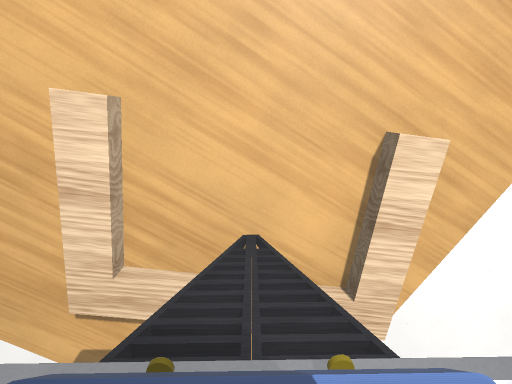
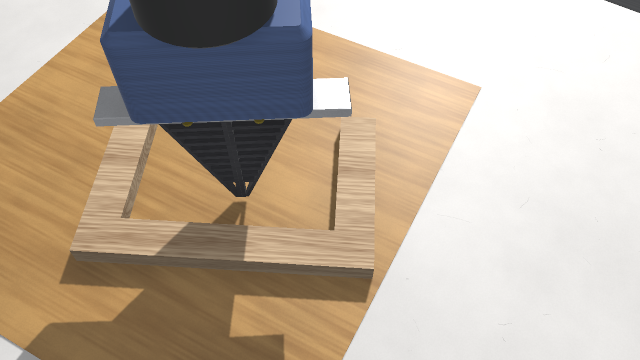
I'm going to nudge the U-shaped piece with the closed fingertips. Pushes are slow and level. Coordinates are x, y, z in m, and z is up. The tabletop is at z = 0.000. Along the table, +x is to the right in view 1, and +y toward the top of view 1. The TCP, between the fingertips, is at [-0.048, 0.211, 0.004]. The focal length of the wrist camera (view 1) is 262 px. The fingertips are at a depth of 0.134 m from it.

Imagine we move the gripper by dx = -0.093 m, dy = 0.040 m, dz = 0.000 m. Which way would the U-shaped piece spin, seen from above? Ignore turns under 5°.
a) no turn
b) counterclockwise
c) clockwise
a

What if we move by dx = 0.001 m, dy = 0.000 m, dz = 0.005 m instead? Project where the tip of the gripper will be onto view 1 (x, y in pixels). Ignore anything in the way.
[253, 242]

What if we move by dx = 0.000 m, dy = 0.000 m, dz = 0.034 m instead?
[251, 277]

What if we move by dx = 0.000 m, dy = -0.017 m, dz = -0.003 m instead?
[251, 264]

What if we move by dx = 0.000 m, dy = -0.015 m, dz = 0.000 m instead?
[251, 263]

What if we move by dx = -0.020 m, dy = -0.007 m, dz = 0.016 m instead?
[208, 268]

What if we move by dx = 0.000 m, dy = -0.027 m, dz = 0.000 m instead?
[251, 284]

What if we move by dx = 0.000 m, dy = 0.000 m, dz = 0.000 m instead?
[251, 239]
